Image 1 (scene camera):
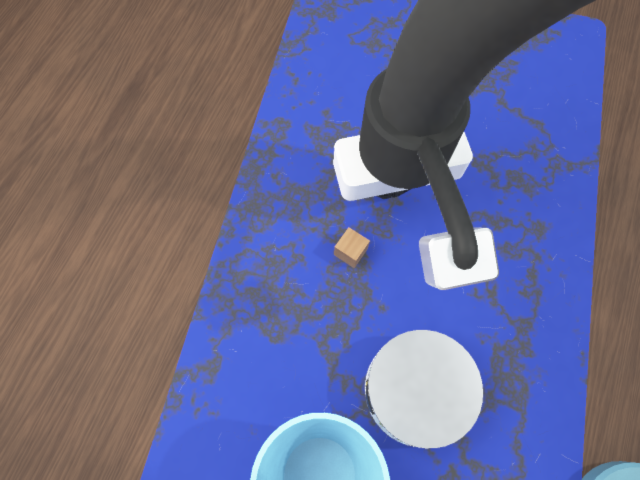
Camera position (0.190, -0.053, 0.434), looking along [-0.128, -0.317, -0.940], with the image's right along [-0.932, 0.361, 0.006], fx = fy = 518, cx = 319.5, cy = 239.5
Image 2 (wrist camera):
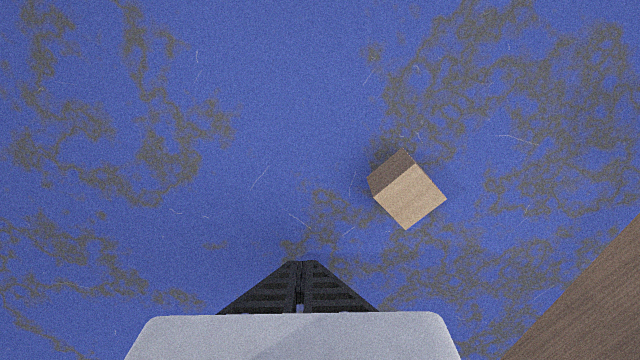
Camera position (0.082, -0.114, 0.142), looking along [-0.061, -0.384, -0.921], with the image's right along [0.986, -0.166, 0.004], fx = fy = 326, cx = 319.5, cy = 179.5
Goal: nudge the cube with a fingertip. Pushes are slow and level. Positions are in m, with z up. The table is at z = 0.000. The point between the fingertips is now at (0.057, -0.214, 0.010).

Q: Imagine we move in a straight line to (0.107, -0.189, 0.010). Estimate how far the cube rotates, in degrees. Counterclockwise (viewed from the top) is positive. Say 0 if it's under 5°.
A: 46

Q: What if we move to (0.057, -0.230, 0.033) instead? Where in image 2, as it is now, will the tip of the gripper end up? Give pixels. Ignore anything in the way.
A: (307, 329)
